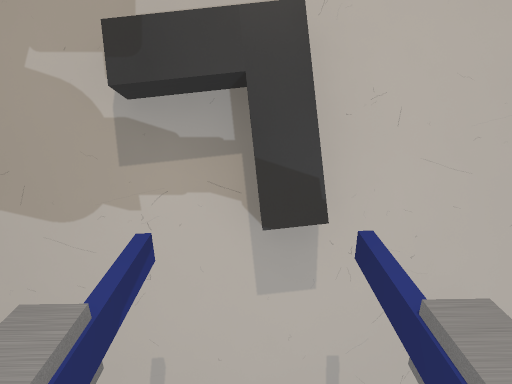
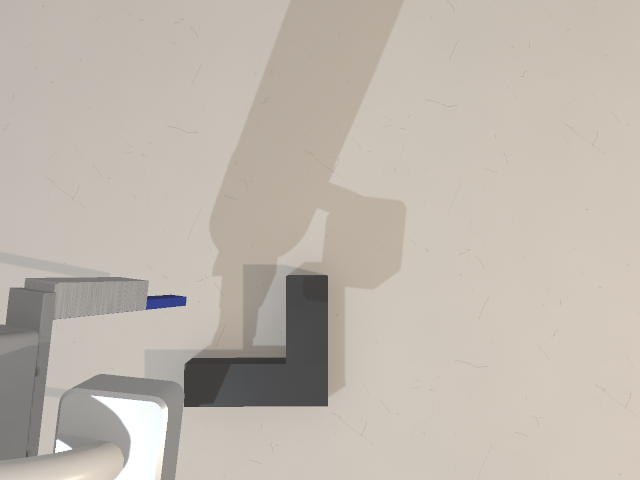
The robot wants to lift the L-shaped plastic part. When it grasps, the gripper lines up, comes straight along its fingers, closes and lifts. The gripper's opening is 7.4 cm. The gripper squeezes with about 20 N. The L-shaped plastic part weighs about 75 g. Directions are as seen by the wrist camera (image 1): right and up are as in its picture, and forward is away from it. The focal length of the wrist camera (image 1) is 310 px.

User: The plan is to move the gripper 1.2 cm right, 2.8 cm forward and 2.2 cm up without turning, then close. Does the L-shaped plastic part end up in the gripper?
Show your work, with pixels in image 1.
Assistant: Open fingertips: (201, 187) and (363, 186)
Their height above the table: 0.7 cm
Way in: clear.
The fingers overlap it by 1.5 cm from their tips.
Width at the pads: 2.8 cm
Once gripped, the pads press on it head-on.
Weight: about 75 g
Center of mass: (242, 95)
The pads can hold that.
Answer: Yes.

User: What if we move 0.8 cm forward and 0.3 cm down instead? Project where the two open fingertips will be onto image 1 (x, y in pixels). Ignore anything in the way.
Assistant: (160, 250) and (349, 247)

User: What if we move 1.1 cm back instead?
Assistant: (143, 252) and (366, 249)
